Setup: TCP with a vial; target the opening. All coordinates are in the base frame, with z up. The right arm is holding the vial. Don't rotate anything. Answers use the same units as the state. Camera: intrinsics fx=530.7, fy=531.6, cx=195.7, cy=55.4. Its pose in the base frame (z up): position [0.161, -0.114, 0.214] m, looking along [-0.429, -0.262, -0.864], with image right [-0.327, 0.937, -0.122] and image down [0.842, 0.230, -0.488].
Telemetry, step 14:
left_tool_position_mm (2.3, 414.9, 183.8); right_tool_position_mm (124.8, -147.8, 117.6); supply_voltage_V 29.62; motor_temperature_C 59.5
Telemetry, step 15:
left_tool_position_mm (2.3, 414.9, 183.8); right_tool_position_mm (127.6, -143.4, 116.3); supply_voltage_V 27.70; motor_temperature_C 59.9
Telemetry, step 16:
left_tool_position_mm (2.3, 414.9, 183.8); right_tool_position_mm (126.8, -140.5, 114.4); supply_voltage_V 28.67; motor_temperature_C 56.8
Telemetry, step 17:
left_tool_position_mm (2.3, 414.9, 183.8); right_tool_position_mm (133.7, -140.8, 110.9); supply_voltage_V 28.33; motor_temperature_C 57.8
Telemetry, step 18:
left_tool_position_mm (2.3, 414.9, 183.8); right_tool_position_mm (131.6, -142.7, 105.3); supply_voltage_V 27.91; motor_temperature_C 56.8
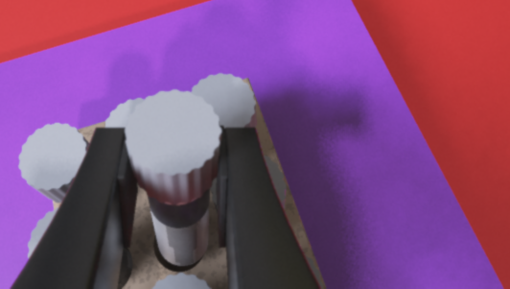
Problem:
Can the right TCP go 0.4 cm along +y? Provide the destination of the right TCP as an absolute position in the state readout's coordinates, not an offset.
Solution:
(131.6, -138.7, 105.3)

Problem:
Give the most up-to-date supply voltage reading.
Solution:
27.91 V

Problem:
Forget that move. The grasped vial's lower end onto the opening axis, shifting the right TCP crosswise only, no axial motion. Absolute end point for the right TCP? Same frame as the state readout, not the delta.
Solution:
(132.0, -144.5, 105.3)
